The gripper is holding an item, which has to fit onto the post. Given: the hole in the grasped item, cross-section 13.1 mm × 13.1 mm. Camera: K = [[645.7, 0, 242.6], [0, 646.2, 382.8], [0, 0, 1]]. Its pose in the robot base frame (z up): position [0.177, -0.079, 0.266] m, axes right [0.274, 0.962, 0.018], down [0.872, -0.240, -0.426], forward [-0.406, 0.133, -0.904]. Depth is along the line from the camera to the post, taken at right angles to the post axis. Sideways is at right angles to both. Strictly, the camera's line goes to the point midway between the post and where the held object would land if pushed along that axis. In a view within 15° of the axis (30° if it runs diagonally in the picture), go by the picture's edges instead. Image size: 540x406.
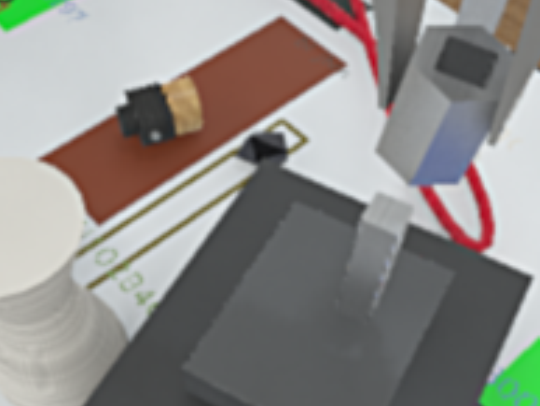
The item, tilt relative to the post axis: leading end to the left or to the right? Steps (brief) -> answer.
Leading end at [422, 150]
20 mm back along its center line: [451, 92]
If it were straight, that would be at [444, 89]
The difference has a component of 7.5 px to the right
At about 4.09 px/mm, that's 7.5 / 4.09 = 1.8 mm
Its upper end leans asin(1.8 / 20) = 5° that way, so its leading end points to the left
=> left
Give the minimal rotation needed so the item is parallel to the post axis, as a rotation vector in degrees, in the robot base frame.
[4, -4, 0]
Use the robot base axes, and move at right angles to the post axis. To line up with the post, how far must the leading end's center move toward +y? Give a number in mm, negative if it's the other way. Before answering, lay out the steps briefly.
Move to the right ≈ -3.6 mm, along [0.59, 0.80, 0.00]
Move away from the viewer ≈ -4.9 mm, along [-0.80, 0.59, 0.00]
y: -3.6 × 0.8 + -4.9 × 0.59 = -5.8 mm
=> -5.8
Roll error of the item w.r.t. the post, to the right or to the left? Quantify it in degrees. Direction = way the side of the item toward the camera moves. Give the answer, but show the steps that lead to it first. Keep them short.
Across its leading end, its midline runs from [381, 134] to [464, 166]
Matched to the post, that would run from [383, 131] to [462, 170]
So it's rolled about 7° to the right
=> right, 7°
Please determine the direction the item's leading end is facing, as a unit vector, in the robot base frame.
[-0.07, -0.06, -1.00]
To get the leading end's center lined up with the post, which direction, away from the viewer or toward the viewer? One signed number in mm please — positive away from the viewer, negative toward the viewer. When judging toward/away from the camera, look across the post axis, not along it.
-4.9
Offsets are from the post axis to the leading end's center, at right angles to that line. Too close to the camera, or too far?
Too far.
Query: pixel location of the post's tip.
[387, 212]
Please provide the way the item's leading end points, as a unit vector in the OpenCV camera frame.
[-0.10, 0.38, 0.92]
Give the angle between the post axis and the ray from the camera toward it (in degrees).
42°
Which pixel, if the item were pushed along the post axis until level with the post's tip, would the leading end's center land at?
[403, 204]
